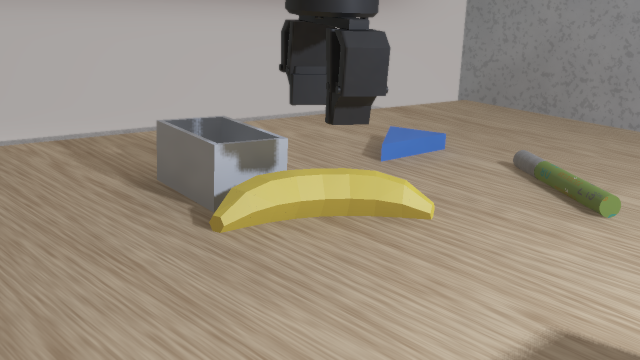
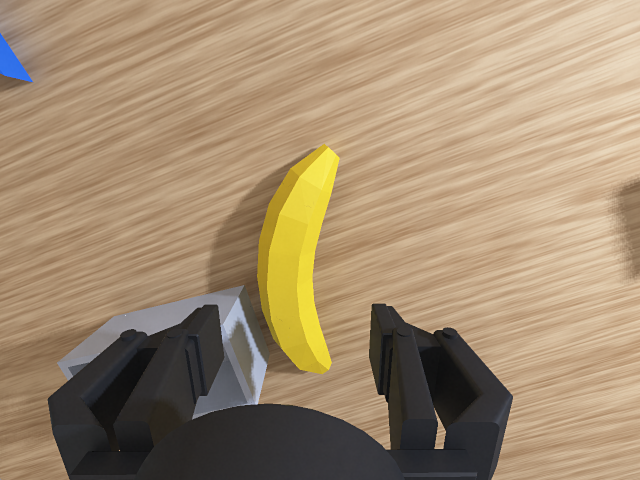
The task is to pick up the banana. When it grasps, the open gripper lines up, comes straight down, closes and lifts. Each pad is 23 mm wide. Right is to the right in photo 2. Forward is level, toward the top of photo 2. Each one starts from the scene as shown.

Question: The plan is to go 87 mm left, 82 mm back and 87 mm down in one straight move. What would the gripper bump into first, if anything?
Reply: The tray

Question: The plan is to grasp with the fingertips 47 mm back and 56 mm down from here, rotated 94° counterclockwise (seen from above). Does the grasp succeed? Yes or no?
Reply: No
